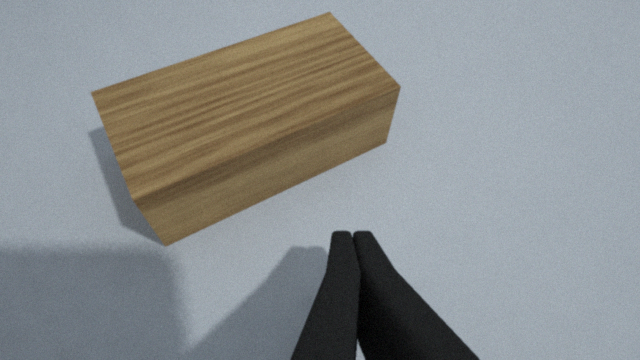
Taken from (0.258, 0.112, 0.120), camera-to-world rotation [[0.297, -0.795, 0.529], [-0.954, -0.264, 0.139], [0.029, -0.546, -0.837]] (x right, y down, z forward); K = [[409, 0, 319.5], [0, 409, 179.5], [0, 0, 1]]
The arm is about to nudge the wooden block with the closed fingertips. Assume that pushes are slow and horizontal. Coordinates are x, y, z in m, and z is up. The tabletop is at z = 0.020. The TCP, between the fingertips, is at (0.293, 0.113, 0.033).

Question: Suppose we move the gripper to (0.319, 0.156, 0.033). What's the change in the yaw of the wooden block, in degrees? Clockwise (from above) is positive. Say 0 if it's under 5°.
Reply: 28
